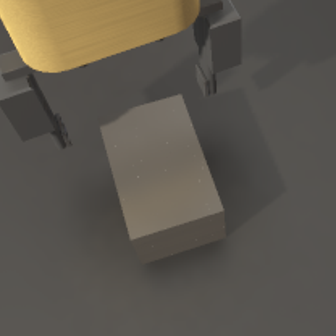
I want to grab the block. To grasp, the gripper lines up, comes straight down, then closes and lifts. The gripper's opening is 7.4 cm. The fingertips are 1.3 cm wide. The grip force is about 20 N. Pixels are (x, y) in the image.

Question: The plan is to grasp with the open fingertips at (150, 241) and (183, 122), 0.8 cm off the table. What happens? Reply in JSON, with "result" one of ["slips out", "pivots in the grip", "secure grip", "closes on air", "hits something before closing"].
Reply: {"result": "hits something before closing"}
